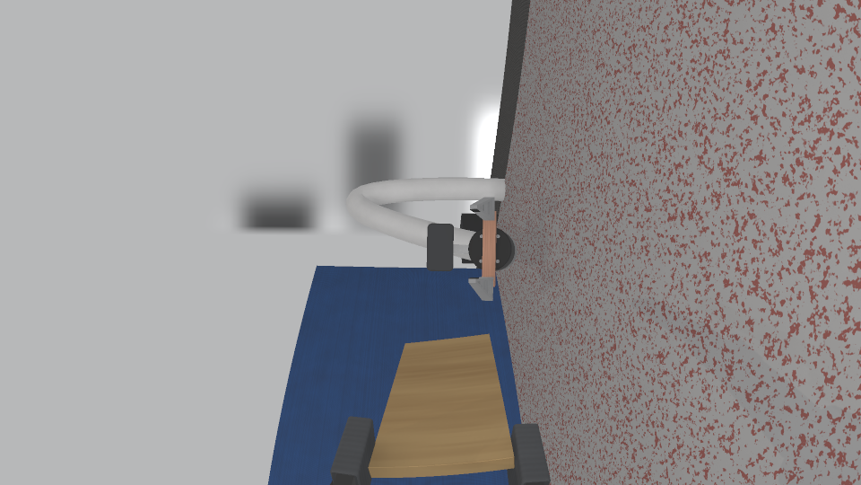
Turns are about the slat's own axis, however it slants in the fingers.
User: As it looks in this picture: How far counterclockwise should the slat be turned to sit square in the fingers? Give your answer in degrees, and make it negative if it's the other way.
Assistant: -10
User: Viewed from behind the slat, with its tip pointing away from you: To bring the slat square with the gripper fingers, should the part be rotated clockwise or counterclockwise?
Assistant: Clockwise
